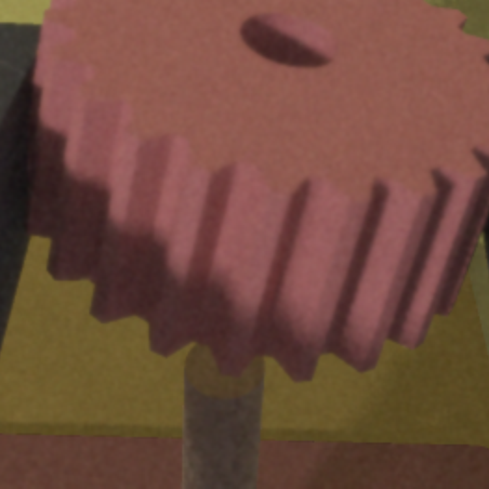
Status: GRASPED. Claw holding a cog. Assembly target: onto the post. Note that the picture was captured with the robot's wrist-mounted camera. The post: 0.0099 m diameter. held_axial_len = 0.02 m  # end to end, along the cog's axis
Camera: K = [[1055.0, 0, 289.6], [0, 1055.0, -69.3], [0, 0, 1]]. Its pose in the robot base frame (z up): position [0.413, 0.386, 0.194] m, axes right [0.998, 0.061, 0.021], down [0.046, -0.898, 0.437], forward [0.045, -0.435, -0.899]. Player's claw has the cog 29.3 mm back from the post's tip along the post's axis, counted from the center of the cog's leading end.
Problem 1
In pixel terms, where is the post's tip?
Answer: (224, 365)
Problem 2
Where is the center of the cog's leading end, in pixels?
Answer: (248, 198)
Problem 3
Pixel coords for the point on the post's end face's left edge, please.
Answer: (184, 363)
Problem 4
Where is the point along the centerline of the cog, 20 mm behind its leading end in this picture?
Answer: (288, 41)
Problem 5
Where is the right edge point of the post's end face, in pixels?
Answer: (265, 366)
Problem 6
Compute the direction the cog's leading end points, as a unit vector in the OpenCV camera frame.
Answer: [-0.22, 0.89, 0.41]
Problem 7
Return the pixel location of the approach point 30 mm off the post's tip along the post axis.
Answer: (234, 169)
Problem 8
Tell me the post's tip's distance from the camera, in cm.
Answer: 14.0 cm
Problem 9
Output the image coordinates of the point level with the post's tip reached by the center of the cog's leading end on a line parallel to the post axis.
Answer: (237, 391)
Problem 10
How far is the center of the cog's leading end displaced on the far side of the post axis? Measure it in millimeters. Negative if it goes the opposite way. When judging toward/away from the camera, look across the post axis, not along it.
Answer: -3.8
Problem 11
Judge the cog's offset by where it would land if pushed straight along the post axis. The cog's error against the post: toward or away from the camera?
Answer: Toward
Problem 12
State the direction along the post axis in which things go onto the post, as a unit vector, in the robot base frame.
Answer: [0.00, -1.00, 0.00]
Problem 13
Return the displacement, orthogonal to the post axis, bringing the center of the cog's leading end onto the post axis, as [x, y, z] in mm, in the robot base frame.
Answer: [-1.6, 0.0, -3.9]
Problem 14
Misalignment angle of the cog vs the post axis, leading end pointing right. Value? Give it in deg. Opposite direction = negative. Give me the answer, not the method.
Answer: -9
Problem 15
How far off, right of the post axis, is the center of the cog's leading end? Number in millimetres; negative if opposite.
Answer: 1.7
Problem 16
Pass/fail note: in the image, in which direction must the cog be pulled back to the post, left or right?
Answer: Left
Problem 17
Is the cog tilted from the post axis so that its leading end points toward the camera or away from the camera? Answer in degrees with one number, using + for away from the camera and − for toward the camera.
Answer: -1
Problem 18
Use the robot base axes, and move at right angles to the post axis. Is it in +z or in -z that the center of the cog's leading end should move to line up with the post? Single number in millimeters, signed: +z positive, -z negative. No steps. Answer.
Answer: -3.9
